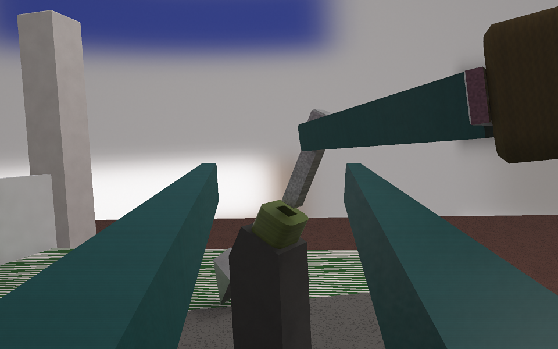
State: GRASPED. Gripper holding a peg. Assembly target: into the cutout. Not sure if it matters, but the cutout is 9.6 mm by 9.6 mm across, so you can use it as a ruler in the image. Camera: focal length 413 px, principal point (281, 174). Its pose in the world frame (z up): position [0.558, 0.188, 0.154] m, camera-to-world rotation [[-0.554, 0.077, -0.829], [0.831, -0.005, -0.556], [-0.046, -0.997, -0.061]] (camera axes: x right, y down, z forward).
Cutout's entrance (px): (286, 210)
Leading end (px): (291, 203)
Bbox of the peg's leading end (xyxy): [281, 198, 302, 208]
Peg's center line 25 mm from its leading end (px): (307, 165)
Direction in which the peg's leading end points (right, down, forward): [-0.34, 0.88, 0.33]
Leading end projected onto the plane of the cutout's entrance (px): (288, 210)
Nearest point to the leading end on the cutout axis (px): (289, 204)
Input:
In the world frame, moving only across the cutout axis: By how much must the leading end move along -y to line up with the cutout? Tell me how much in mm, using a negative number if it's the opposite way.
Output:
0
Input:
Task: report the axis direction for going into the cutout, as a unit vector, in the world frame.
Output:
[0.02, -0.50, -0.87]
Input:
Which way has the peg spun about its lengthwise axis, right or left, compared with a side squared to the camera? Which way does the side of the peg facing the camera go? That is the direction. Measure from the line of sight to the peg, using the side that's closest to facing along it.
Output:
Left
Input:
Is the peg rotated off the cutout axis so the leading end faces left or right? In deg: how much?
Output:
3° right
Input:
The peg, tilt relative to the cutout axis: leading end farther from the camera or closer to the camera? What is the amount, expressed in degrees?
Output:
1° farther
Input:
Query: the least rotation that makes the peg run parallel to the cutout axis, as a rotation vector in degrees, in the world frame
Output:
[-2, -2, 1]
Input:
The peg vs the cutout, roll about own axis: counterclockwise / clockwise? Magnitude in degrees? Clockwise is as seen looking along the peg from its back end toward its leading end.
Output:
Can't tell exactly from this view: somewhere between 15° clockwise and 14° counterclockwise. A closer look or another angle would help.
